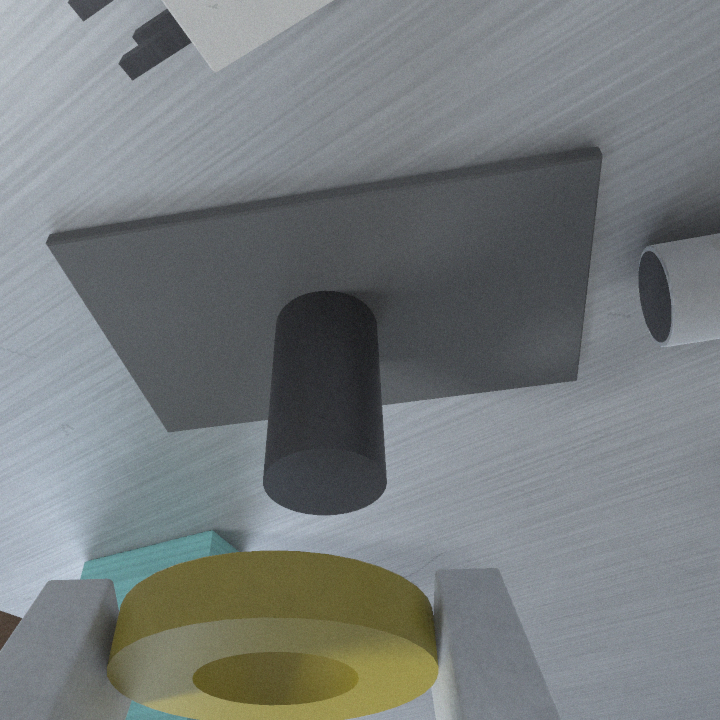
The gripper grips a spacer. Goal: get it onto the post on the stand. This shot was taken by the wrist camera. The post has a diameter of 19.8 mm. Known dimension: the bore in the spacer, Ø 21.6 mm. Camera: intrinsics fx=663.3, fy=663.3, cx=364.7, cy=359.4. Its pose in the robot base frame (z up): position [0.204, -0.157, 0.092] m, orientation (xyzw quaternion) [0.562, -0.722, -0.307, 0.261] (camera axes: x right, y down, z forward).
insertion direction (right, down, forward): [-0.03, -0.74, 0.68]

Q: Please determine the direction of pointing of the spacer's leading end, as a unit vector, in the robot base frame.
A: [0.00, 0.00, -1.00]

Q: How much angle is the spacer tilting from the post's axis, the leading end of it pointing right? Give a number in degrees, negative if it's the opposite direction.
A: 0

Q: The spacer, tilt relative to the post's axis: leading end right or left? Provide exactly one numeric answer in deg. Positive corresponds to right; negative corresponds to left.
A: 0
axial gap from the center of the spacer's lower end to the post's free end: 21.1 mm
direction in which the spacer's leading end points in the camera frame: [-0.03, -0.74, 0.68]
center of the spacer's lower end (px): (279, 620)

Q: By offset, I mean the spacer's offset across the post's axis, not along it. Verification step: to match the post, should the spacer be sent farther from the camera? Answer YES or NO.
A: NO

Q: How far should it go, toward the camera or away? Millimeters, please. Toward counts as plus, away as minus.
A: +1.6 mm
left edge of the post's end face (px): (262, 483)
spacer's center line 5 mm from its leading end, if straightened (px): (277, 657)

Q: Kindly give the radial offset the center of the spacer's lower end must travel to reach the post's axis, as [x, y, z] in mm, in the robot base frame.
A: [-0.3, -6.3, 0.0]
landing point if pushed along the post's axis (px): (287, 489)
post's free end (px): (325, 484)
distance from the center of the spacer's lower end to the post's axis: 6.3 mm
